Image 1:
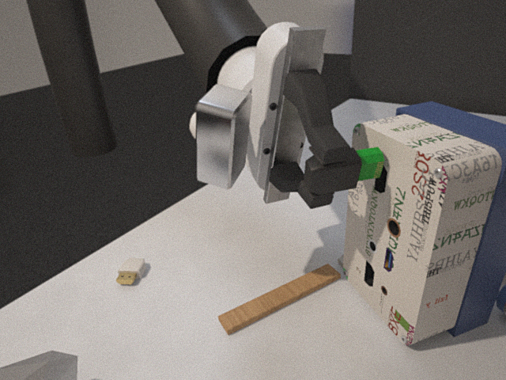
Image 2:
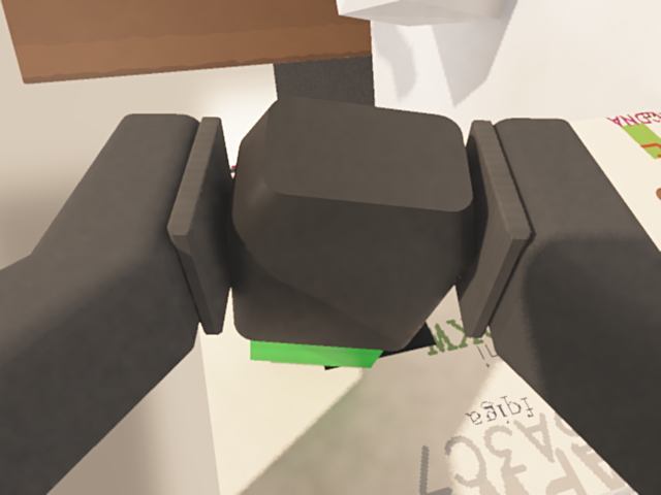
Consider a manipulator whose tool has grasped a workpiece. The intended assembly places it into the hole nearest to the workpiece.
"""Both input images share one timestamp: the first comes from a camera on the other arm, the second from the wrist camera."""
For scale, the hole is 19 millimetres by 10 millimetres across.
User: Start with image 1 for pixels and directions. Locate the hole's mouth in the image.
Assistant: [380, 178]

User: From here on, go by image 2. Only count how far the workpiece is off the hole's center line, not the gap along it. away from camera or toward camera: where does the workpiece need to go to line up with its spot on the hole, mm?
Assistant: away from camera, 4.5 mm

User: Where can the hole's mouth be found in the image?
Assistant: [372, 330]

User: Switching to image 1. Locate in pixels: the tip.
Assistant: [378, 163]

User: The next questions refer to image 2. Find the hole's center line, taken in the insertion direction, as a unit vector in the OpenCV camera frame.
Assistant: [-0.07, 0.64, 0.76]

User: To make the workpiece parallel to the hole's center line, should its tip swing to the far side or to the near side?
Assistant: Near side

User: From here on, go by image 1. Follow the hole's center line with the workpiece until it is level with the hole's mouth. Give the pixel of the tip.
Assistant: [382, 163]

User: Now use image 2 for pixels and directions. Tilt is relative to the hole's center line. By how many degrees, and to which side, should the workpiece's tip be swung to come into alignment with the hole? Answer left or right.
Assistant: 6 degrees, right

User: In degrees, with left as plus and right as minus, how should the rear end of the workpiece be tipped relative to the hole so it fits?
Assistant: +6°

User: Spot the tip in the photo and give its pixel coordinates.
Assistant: [312, 335]

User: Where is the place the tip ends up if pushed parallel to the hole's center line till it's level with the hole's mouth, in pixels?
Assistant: [311, 344]

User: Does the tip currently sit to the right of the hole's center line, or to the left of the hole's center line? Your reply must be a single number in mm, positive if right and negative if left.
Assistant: -9.3

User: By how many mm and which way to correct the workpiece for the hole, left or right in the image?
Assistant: 9.3 mm right

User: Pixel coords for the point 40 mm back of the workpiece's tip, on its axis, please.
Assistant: [361, 172]

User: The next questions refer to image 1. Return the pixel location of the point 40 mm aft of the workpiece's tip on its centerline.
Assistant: [312, 175]

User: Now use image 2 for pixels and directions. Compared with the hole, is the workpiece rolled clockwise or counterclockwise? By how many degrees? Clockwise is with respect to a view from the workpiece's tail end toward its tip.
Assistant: Clockwise, 16 deg

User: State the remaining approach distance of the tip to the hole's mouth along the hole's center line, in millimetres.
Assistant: 2.7 mm

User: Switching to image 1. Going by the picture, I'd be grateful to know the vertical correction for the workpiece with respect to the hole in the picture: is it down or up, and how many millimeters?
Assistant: Down, 8.7 mm

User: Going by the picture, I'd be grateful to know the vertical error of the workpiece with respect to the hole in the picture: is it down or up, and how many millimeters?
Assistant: Up, 8.7 mm

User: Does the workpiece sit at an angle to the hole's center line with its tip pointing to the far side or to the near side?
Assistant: Near side

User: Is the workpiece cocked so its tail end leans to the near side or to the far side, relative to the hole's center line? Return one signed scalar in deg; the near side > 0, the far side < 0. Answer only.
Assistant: -9

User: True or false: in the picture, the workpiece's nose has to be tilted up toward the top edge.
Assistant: True

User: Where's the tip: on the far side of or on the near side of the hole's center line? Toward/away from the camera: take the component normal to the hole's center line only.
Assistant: Near side

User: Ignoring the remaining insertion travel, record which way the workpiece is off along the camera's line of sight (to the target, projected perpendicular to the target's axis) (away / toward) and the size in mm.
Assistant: Toward, 5.5 mm
